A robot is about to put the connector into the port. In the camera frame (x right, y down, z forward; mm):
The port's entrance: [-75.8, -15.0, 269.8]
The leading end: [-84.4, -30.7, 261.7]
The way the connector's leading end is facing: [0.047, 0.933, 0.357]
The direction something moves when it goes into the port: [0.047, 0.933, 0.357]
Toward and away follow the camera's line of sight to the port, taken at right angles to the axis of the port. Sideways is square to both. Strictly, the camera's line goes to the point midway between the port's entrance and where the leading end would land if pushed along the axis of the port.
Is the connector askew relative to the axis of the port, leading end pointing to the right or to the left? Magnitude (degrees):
0.0 degrees
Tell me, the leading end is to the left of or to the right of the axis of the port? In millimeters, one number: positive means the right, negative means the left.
-8.0
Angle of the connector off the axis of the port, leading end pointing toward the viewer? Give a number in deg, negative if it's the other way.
0.0
